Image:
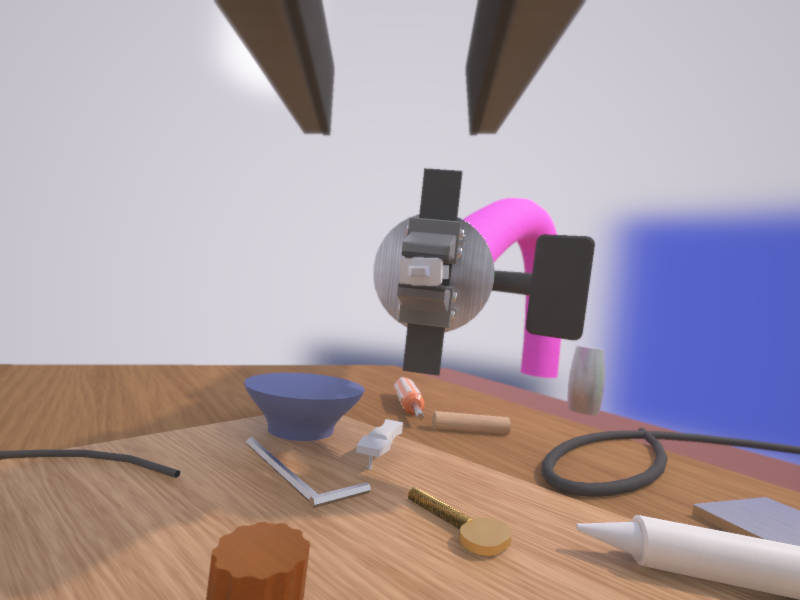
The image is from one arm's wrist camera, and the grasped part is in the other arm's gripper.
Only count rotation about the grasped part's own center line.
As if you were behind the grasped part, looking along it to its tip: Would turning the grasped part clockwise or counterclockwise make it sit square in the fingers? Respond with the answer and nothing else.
Counterclockwise
